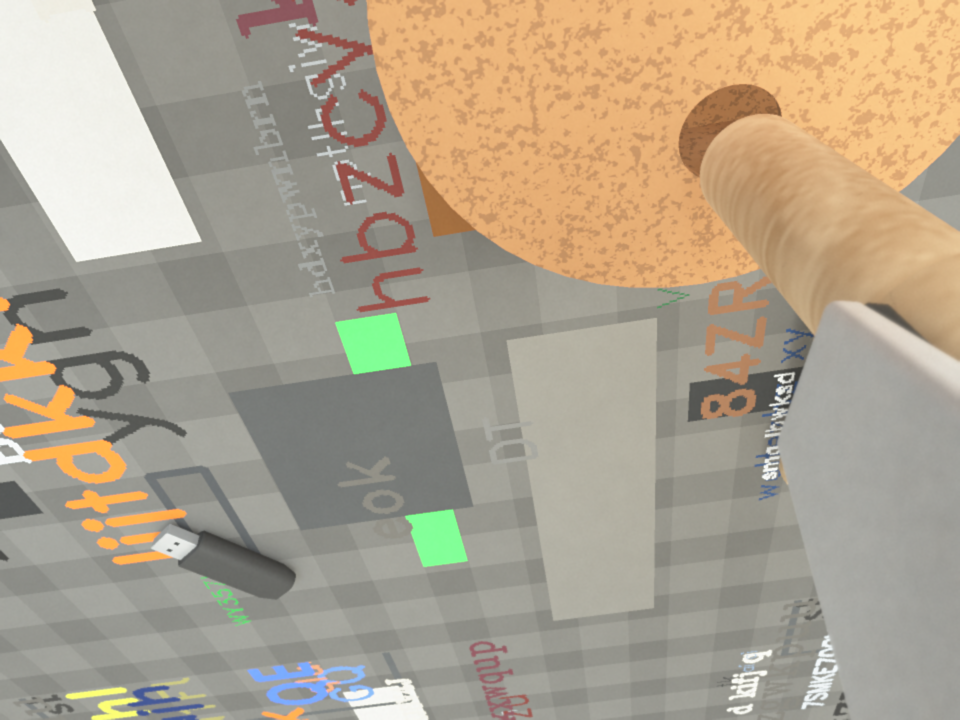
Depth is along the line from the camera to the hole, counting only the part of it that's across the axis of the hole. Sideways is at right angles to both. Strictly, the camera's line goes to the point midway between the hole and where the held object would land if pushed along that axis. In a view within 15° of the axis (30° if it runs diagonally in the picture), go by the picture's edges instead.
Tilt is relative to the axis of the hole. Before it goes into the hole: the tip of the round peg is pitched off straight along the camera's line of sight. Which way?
Away from the lens
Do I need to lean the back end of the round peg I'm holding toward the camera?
No.
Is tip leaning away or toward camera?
away
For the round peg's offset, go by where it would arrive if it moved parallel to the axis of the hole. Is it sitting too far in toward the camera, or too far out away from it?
Too far out away from it
